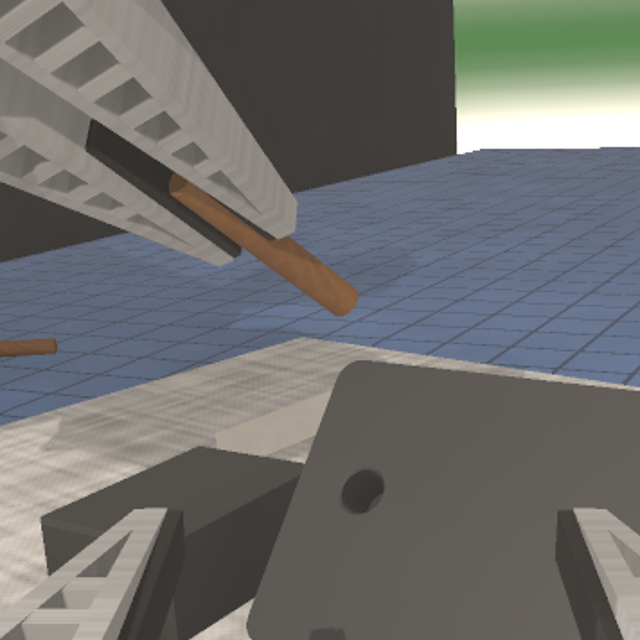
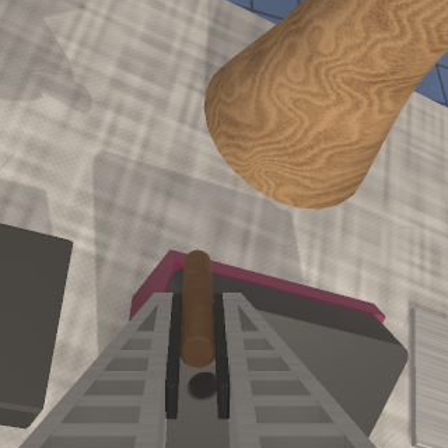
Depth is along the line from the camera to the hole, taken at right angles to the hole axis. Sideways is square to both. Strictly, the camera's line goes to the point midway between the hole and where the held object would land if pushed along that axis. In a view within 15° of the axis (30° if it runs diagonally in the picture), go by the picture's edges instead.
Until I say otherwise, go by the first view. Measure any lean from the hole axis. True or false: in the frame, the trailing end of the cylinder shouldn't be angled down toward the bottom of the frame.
True
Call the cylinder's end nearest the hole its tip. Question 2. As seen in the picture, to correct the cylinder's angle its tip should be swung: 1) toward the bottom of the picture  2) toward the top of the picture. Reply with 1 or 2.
1
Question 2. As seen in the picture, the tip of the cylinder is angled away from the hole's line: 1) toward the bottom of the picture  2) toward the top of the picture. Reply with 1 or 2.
2
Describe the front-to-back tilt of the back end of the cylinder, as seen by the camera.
Leaning away from the camera
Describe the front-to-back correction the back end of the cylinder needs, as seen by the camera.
Leaning toward the camera
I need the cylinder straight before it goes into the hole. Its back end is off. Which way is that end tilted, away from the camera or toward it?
Away from the camera.
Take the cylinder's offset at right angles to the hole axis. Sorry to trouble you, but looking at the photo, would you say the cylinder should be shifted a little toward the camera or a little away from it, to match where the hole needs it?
toward
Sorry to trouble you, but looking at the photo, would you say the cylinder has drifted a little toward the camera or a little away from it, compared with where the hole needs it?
away
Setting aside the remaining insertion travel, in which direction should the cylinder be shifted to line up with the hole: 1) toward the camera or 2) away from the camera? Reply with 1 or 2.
1
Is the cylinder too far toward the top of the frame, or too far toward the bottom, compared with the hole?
Too far toward the top
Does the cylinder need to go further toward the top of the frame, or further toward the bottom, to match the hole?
Further toward the bottom
